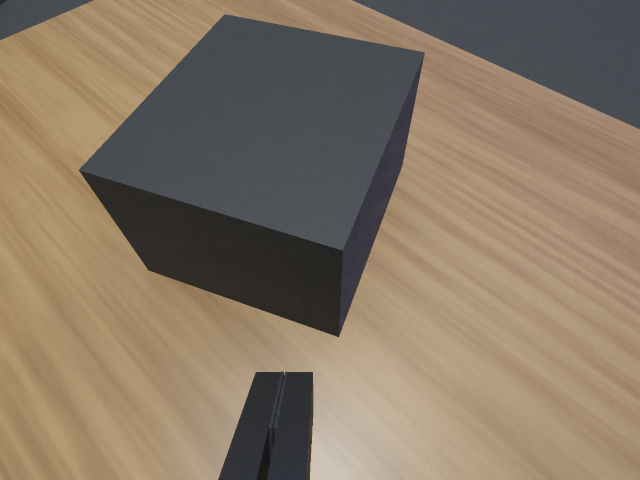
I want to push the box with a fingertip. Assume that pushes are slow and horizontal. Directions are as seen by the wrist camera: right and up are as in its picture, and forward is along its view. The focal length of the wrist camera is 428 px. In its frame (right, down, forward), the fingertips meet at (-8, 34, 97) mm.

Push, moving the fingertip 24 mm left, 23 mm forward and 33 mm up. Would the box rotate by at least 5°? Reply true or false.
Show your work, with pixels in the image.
The push goes from (285, 390) to (204, 243).
In the image, it goes mostly up.
The center of mass is at (278, 167). Projected to the push's height, it's at (281, 185).
The push's line passes left of the center of mass.
Pushing up, left of the center of mass, turns it clockwise.
Answer: true
